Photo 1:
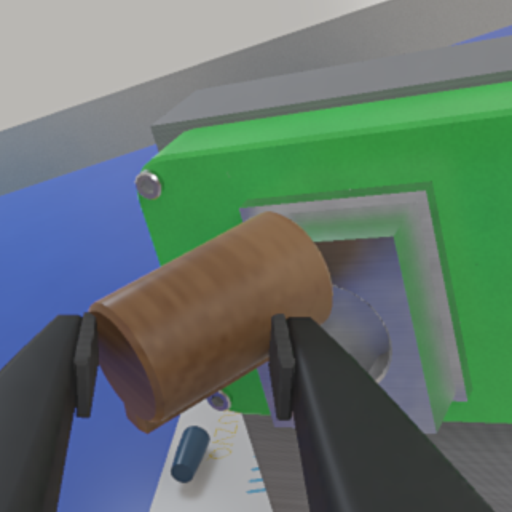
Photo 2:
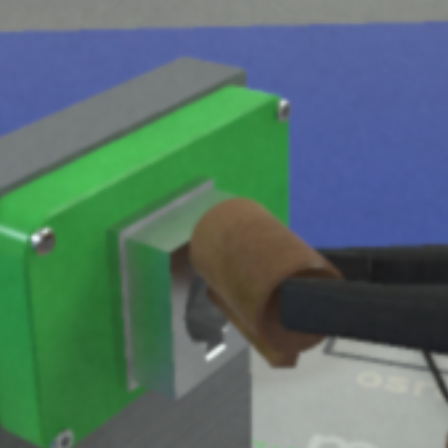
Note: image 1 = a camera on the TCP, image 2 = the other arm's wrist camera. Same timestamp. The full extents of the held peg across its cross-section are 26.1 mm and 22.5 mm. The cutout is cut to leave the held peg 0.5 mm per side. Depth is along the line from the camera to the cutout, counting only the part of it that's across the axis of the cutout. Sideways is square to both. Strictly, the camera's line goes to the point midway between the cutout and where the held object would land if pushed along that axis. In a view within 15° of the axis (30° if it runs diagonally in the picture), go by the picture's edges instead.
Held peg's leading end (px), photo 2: x=229, y=238

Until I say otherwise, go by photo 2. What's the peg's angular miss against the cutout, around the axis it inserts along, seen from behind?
17 degrees clockwise

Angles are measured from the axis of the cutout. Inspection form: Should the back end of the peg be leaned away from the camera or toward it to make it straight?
The back end should be leaned 24° away from the camera.

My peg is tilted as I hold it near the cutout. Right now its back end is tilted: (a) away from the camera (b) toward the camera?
b
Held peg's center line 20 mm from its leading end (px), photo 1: x=204, y=318
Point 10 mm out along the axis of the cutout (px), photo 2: x=247, y=310
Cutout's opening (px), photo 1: x=328, y=340
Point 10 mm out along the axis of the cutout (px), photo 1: x=308, y=369
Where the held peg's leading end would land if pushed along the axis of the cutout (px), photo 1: x=304, y=253

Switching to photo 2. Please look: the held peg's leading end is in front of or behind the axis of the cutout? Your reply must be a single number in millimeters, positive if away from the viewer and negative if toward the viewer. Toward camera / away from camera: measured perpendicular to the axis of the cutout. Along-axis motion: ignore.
-10.5
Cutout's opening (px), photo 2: x=215, y=299

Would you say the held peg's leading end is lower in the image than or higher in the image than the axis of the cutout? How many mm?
Higher, 15.1 mm

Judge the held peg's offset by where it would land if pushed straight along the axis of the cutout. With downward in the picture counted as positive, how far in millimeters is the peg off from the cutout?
-15.1 mm
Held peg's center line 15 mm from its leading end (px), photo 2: x=257, y=265
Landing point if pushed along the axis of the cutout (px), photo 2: x=212, y=233
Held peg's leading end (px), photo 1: x=294, y=266
